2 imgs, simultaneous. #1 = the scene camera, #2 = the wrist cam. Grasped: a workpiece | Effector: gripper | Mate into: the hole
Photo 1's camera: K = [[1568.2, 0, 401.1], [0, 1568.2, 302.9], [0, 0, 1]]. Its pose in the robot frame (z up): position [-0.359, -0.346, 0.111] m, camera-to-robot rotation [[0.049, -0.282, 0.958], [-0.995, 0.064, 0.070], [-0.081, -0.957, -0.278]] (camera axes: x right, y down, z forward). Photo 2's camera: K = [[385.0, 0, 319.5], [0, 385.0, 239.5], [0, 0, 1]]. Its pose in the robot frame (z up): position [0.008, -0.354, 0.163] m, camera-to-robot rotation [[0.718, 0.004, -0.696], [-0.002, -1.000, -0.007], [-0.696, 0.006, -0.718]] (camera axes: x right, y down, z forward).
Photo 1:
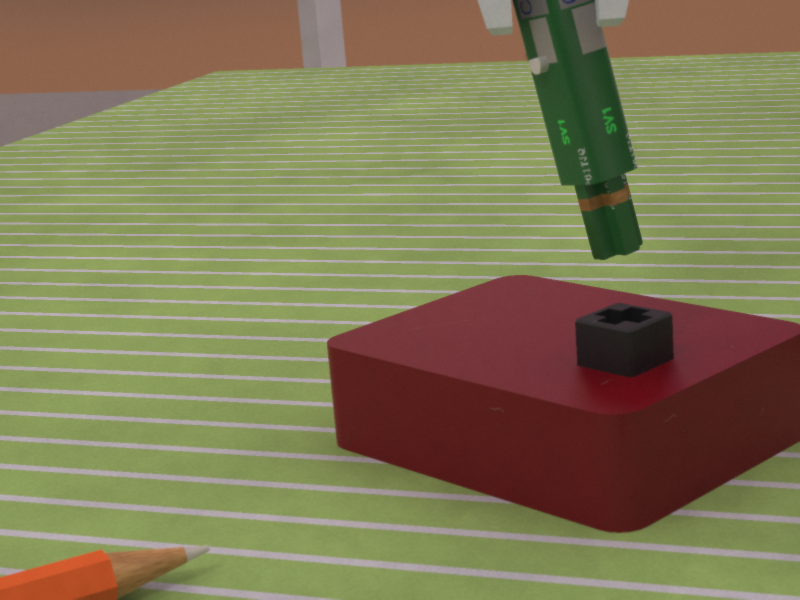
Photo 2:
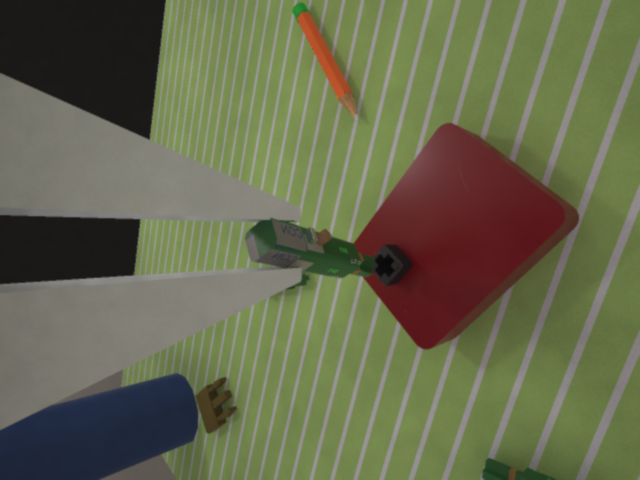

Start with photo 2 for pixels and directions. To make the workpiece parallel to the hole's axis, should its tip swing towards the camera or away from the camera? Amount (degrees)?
5 degrees towards
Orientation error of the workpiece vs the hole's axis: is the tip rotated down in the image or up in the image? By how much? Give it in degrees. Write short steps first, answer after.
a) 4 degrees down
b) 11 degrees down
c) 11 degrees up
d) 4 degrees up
Tip at (366, 266)
50 mm back along its center line: (277, 243)
If it were straight, that would be at (267, 274)
The difference has a component of 30.6 px up in the image
At about 3.26 px/mm, that's 30.6 / 3.26 = 9.4 mm
Its rear end leans asin(9.4 / 50) = 11° that way, so its tip points down in the image
=> b
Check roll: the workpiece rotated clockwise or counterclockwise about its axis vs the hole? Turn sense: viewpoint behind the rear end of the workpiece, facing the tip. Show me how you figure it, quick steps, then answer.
Across its tip, its midline runs from (362, 257) to (370, 275)
Matched to the hole, that would run from (361, 258) to (372, 273)
So it's rolled about 15° clockwise
=> clockwise
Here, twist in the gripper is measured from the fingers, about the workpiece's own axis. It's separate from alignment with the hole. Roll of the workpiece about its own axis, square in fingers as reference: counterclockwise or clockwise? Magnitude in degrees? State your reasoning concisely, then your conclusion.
Across its tip, its midline runs from (362, 257) to (370, 275)
Square in the fingers, that would run from (367, 255) to (365, 276)
So it's rolled about 31° counterclockwise
=> 31 degrees counterclockwise
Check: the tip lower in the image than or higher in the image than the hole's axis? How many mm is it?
0.4 mm higher
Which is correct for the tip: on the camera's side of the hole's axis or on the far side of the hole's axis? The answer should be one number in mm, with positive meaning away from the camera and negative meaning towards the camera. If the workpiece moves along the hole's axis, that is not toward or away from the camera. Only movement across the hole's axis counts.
0.3
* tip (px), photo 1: (618, 252)
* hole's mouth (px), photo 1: (623, 315)
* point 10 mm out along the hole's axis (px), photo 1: (621, 262)
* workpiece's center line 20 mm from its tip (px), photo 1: (590, 144)
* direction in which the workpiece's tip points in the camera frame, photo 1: [0.27, 0.94, 0.20]
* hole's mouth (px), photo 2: (384, 265)
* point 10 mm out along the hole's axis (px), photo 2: (370, 266)
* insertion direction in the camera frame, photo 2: [0.70, -0.01, 0.72]
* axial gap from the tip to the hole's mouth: 12.0 mm
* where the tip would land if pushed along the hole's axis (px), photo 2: (383, 264)
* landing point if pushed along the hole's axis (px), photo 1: (621, 316)
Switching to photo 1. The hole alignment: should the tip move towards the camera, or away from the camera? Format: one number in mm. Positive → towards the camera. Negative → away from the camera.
-0.3
